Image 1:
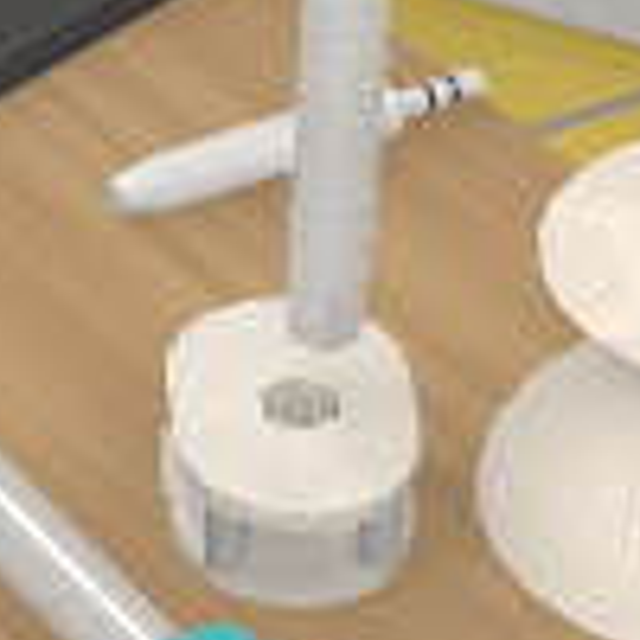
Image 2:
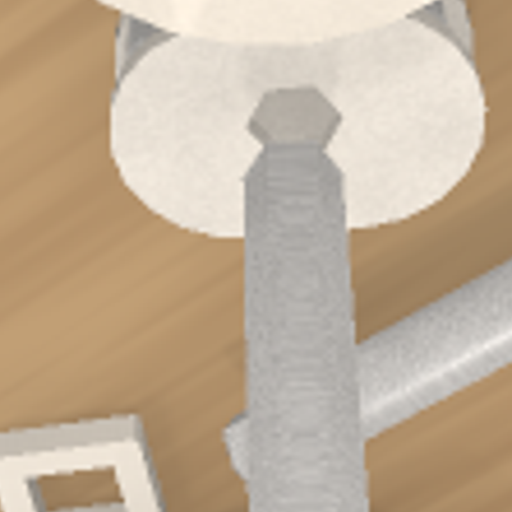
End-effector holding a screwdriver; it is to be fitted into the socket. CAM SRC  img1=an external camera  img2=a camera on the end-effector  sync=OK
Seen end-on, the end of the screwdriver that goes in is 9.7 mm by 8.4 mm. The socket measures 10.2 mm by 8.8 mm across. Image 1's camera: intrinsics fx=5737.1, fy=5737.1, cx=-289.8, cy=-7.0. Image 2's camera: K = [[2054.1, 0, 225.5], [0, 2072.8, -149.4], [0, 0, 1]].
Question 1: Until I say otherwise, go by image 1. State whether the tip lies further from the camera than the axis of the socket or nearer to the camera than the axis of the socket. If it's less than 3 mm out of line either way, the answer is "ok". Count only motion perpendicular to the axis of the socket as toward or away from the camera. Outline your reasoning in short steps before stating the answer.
Image 1: tip at (324, 330), socket at (298, 402)
Image 2: tip at (292, 171), socket at (294, 122)
Let g be the gap along the axis, d the offset away from image 1's camera, and s the offset to the right in image 1
s ≈ 2.4 mm
In image 1 it looks 8.6 mm out along the axis: 0.77 g + 0.64 d = 8.6
In image 2 it looks -0.4 mm across the axis (right is positive): -1.0 d + 0.08 s = -0.4
Solving: g = 10.7 mm, d = 0.6 mm
Answer: ok

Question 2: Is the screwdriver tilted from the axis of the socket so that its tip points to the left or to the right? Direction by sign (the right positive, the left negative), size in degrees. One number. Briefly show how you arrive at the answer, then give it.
Tip at (324, 330)
30 mm back along its center line: (338, 123)
If it were straight, that would be at (338, 123)
The difference has a component of 0.0 px to the left
At about 8.93 px/mm, that's 0.0 / 8.93 = 0.0 mm
Its tail end leans asin(0.0 / 30) = 0° that way
Answer: 0

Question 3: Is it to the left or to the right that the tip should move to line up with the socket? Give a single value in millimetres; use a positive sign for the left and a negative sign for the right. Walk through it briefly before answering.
Tip at (324, 330), socket at (298, 402)
Gap along the axis ≈ 10.6 mm
Pushed straight in, it lands at (319, 400)
Its miss has a component of 20.4 px to the right
Scale that way ≈ 8.61 px/mm
Offset = 20.4 / 8.61 = 2.4 mm
Answer: 2.4
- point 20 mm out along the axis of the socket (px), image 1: (307, 268)
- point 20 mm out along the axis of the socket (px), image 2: (301, 255)
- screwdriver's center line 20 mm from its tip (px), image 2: (299, 317)
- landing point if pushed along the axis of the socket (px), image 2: (289, 103)
